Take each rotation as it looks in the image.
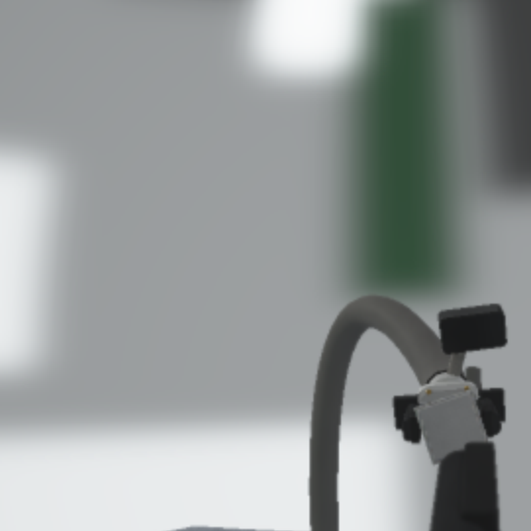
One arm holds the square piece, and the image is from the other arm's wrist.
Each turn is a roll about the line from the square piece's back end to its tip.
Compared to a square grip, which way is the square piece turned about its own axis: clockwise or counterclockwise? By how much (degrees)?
14° counterclockwise
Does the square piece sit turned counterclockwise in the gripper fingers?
Yes
